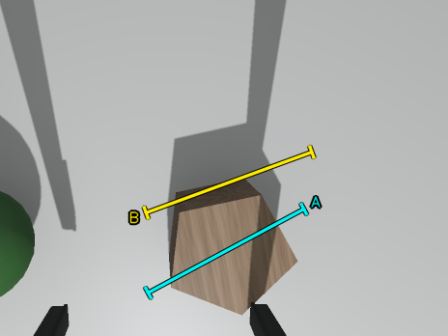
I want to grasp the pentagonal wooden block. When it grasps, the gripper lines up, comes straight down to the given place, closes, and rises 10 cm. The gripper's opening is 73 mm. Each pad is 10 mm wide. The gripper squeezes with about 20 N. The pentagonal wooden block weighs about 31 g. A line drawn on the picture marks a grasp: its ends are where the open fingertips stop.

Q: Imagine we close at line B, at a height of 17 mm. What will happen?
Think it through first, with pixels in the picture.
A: Open fingertips: [146, 212] and [311, 152]
Way in: clear.
The fingers overlap it by 11 mm from their tips.
They only catch its edge, so the first finger pushes it aside.
Answer: A finger catches its edge, and pushes it aside.
